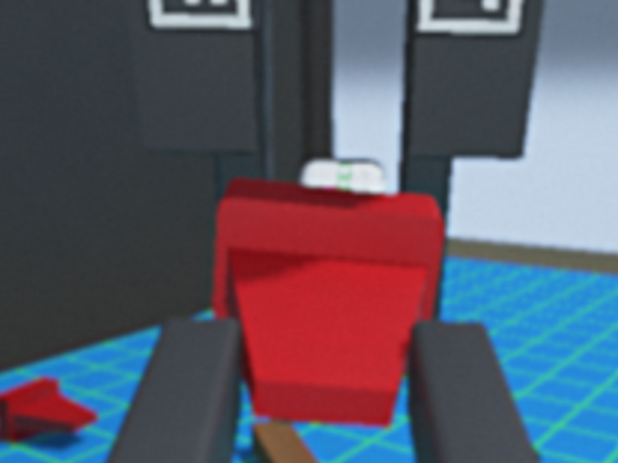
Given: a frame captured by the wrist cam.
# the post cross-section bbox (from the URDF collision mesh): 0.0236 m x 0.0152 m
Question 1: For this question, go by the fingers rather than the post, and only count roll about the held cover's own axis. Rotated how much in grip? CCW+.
-5°

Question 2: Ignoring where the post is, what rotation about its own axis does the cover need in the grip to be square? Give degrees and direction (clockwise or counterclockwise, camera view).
5° counterclockwise

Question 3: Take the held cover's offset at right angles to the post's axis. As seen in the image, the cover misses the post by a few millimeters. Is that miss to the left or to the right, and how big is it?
To the left, 2.2 mm

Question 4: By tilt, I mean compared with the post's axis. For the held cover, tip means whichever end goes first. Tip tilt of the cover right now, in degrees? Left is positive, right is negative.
+2°

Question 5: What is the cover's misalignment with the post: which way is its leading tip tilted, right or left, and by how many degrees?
Left, 2 degrees

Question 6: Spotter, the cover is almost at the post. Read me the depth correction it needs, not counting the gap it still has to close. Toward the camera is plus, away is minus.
-26.1 mm

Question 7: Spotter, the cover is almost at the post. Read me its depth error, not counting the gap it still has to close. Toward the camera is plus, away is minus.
+26.1 mm

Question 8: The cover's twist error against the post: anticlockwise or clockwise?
The twist error is clockwise.

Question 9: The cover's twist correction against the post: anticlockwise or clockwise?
The twist correction is anticlockwise.

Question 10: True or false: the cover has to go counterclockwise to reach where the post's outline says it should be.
True.
